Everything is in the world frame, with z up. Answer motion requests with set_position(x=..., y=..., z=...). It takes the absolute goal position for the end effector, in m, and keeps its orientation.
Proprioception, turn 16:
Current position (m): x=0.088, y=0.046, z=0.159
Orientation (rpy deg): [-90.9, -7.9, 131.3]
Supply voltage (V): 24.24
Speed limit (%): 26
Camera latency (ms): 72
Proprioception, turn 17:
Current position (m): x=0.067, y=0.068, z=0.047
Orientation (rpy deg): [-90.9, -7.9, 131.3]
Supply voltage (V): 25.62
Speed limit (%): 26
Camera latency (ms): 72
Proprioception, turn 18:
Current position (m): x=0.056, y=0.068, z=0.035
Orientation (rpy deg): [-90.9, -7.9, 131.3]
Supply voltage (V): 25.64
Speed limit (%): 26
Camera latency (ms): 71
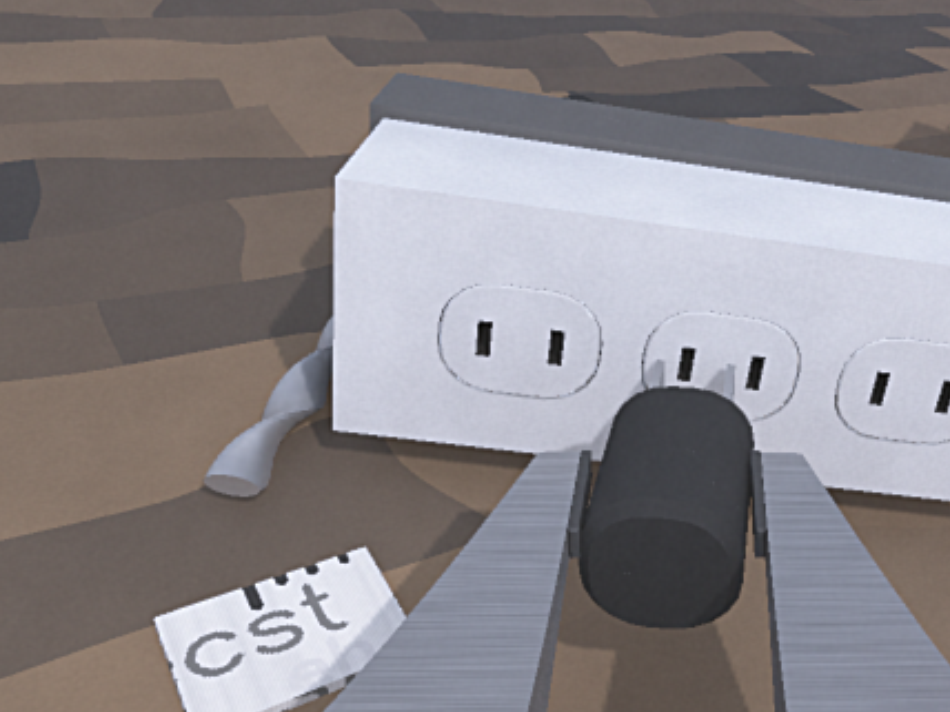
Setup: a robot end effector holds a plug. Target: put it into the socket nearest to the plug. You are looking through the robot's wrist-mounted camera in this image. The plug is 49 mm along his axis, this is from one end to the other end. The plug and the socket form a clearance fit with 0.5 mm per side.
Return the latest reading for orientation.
[-90.9, -7.9, 131.3]
